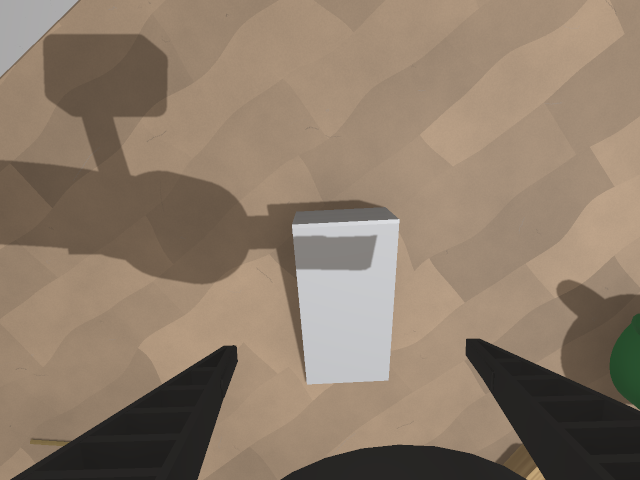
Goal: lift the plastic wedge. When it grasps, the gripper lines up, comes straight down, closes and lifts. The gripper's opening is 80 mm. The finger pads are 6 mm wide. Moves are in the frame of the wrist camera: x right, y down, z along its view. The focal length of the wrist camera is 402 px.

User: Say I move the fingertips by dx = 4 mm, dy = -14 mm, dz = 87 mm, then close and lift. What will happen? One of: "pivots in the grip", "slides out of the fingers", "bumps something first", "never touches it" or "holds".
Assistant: holds

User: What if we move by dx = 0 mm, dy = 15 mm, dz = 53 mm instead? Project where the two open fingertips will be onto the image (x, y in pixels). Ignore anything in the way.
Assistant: (259, 352) and (425, 347)

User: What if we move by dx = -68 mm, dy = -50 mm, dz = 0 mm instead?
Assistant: (43, 212) and (271, 205)
